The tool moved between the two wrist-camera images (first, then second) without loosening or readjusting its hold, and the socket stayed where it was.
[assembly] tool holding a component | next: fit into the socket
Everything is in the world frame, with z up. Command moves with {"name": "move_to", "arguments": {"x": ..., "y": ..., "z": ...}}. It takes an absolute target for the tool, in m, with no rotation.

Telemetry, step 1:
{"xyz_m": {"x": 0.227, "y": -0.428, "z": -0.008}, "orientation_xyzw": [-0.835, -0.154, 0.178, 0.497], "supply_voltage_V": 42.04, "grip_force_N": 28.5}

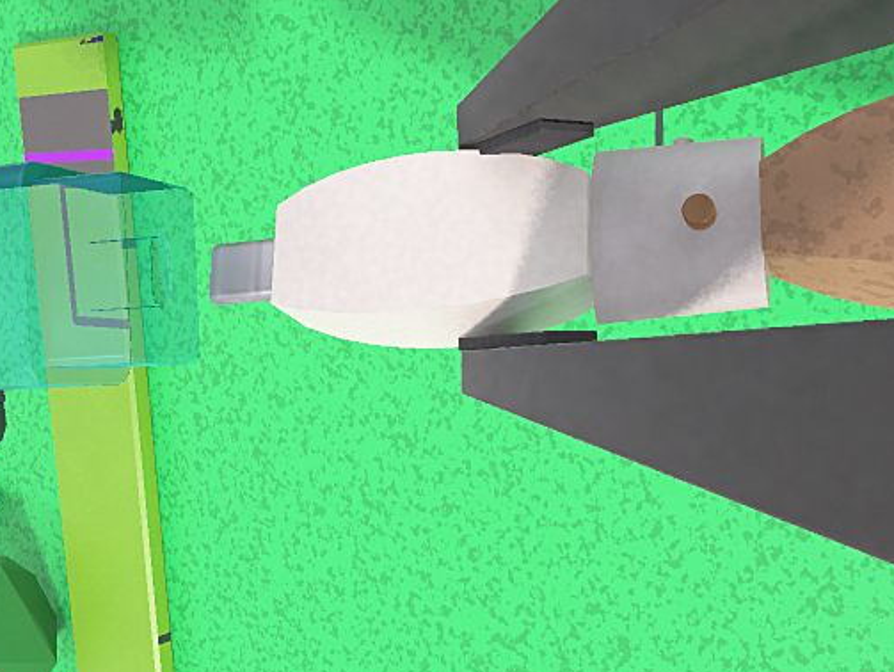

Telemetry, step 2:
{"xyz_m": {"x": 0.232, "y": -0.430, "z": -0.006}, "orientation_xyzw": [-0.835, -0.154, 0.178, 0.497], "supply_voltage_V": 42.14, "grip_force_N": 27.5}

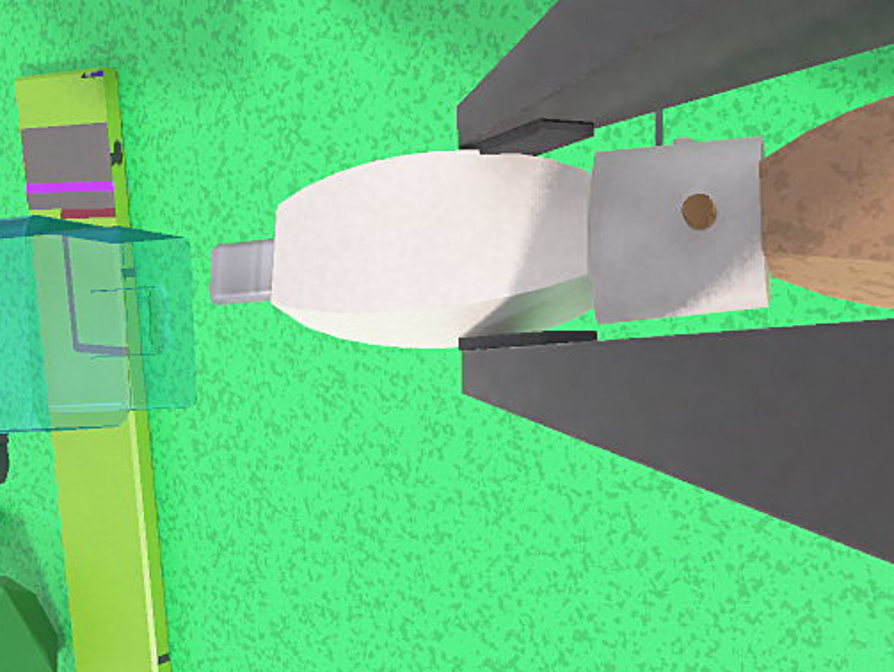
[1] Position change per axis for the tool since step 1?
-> {"x": 0.005, "y": -0.002, "z": 0.002}
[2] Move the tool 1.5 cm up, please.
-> {"name": "move_to", "arguments": {"x": 0.232, "y": -0.430, "z": 0.009}}
